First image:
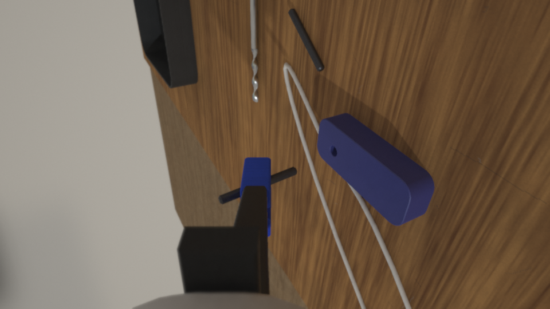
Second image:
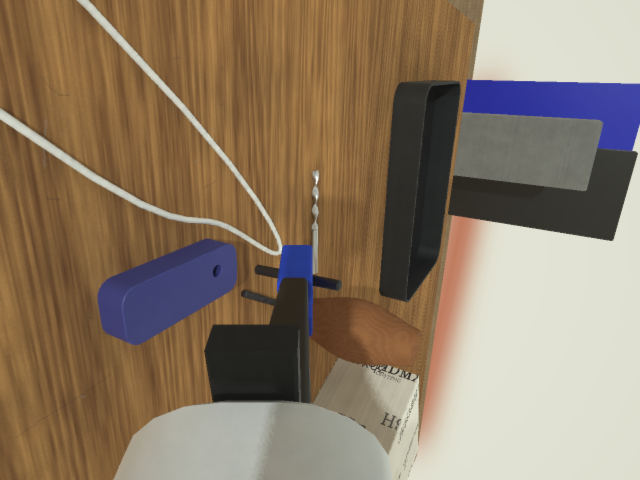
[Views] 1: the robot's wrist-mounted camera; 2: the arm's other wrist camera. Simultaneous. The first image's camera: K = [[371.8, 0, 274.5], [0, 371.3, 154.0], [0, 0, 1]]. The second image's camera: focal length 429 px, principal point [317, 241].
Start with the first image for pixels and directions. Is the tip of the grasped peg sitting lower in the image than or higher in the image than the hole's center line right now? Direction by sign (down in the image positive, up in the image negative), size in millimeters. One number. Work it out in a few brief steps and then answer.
Tip at [295, 170], hole at [333, 151]
Gap along the axis ≈ 21.2 mm
Pushed straight in, it lands at [330, 158]
Its miss has a component of 6.2 px down in the image
Scale that way ≈ 1.96 px/mm
Offset = 6.2 / 1.96 = 3.2 mm
Answer: +3.2

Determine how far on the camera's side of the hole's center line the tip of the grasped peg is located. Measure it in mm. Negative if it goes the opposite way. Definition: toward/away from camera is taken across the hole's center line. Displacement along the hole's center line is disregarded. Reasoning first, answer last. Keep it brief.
The first image: tip at [295, 170], hole at [333, 151]
The second image: tip at [256, 269], hole at [217, 271]
Let g be the gap along the axis, d the offset away from the first image's camera, and s the offset downward in the first image
s ≈ 3.2 mm
In the first image it looks 20.4 mm out along the axis: 0.84 g + 0.54 d - 0.01 s = 20.4
In the second image it looks -5.4 mm across the axis (down is positive): -0.96 d - 0.26 s = -5.4
Solving: g = 21.3 mm, d = 4.8 mm
Answer: -4.8

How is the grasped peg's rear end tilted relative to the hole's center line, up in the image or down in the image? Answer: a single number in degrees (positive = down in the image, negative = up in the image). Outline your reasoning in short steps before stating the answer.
Tip at [295, 170]
30 mm back along its center line: [240, 192]
If it were straight, that would be at [240, 188]
The difference has a component of 3.5 px down in the image
At about 2.17 px/mm, that's 3.5 / 2.17 = 1.6 mm
Its rear end leans asin(1.6 / 30) = 3° that way, so its tip points up in the image
Answer: +3

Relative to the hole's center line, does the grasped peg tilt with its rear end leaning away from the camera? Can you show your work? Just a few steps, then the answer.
If it were straight, the grasped peg would be seen about 64° from end-on
It's seen about 66° from end-on
Its rear end leans 66 - 64 = 2° away from the camera, so its tip points towards the camera
Answer: yes
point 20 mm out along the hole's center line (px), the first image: [299, 162]
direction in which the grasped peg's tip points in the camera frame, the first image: [0.87, -0.32, 0.37]
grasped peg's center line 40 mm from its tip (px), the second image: [339, 285]
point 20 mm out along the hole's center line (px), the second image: [252, 281]
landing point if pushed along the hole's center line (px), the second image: [218, 258]

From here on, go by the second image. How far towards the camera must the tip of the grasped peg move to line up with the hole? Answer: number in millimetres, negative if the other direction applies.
-1.7

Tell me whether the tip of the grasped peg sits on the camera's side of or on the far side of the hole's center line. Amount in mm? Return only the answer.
camera's side, 1.7 mm

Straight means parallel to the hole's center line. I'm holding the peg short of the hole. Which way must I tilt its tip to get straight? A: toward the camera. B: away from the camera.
A

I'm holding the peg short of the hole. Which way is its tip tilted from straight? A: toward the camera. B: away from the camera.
B
